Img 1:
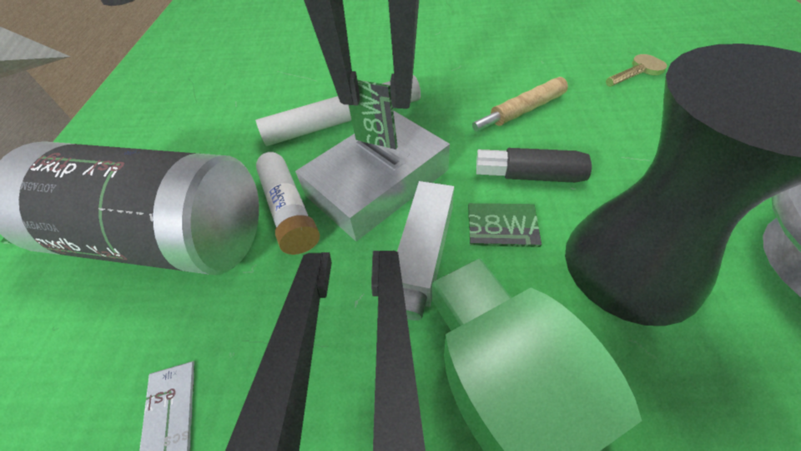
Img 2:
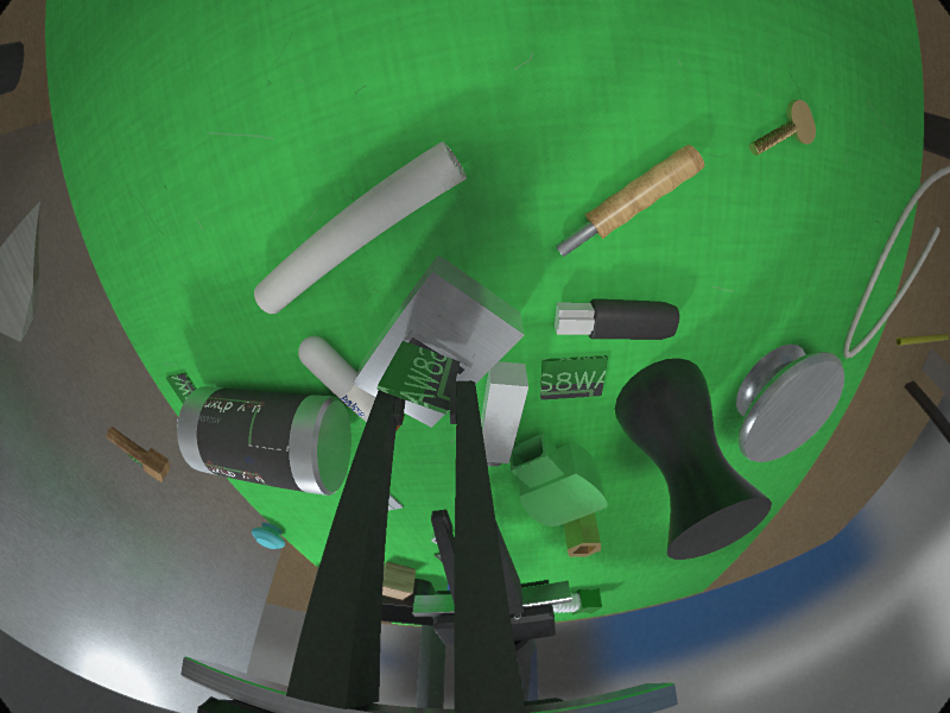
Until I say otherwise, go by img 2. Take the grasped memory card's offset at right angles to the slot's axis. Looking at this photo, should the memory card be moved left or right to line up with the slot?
It should be moved right.
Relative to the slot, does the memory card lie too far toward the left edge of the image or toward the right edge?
It lies too far toward the left edge.
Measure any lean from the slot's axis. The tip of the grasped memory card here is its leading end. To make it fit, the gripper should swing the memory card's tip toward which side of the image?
Left
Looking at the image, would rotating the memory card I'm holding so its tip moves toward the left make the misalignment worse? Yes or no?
No
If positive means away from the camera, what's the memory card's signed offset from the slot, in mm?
-2.5 mm
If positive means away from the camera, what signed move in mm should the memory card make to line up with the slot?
+2.5 mm
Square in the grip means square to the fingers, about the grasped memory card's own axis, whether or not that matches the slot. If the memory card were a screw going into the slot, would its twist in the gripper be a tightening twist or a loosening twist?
It would be a tightening twist of 22 degrees.
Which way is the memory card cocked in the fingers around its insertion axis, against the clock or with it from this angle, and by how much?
With the clock, 22°
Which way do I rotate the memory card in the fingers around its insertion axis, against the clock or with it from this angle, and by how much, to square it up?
Against the clock, 22°
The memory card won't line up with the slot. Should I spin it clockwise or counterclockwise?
Spin it 17° clockwise.
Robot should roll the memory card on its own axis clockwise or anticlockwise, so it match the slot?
clockwise
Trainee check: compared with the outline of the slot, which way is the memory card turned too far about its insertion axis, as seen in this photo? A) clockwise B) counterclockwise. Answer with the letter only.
B
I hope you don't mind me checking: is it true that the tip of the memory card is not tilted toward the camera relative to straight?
Yes
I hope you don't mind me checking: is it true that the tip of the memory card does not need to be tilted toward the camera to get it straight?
No
